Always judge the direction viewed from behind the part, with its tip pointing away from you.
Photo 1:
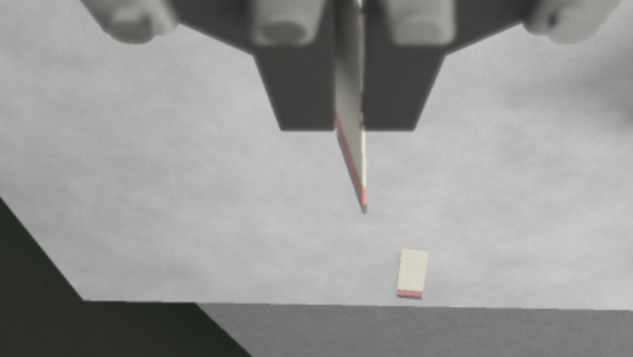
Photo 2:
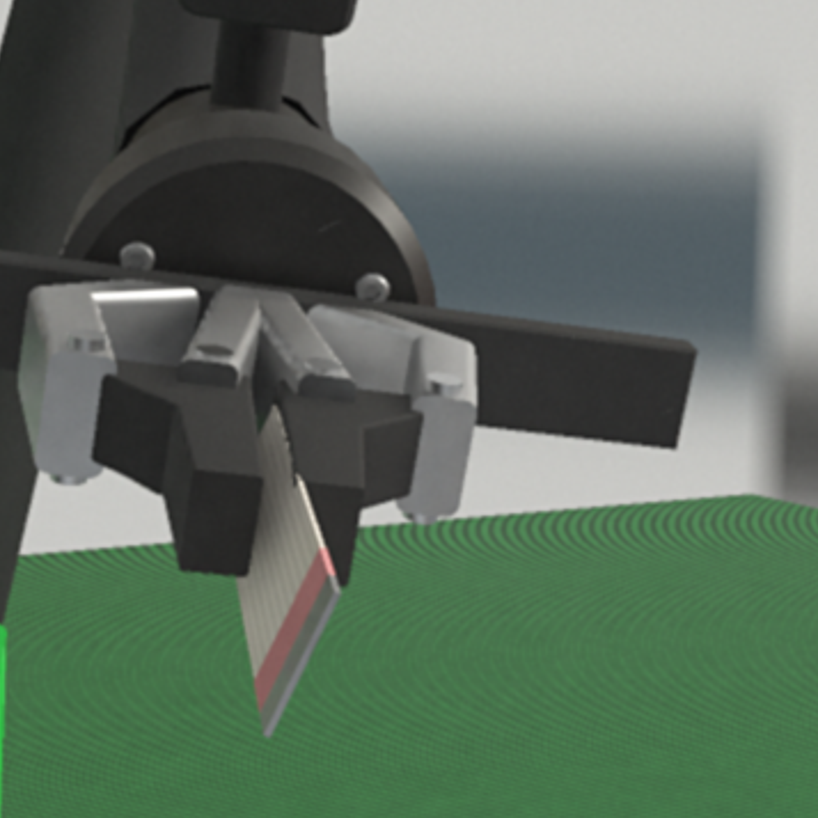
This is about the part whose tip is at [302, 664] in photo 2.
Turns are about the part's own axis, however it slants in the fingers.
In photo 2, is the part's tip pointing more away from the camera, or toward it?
Toward
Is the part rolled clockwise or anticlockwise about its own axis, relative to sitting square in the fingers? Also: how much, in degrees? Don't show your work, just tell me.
Anticlockwise, 17°
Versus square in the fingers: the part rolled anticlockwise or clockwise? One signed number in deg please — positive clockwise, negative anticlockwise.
-17
